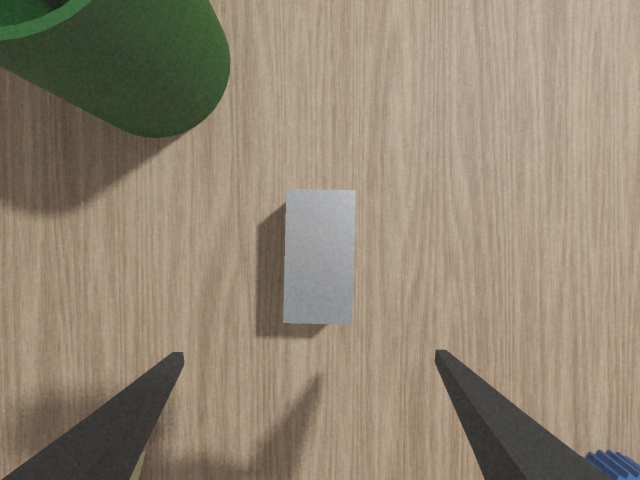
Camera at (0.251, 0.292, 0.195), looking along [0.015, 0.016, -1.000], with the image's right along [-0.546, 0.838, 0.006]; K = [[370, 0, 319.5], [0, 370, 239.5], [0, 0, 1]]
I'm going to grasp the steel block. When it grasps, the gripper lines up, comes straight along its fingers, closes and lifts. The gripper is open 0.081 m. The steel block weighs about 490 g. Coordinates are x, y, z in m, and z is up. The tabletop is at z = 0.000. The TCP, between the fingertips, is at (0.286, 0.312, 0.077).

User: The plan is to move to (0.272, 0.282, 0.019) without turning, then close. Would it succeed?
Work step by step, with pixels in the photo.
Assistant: Open fingertips: (189, 258) and (358, 257)
Their height above the table: 0.019 m
Way in: clear.
The fingers overlap it by 0.019 m from their tips.
Width at the pads: 0.029 m
Once gripped, the pads press on it head-on.
Weight: about 490 g
Center of mass: (319, 254)
The pads can hold that.
Answer: Yes
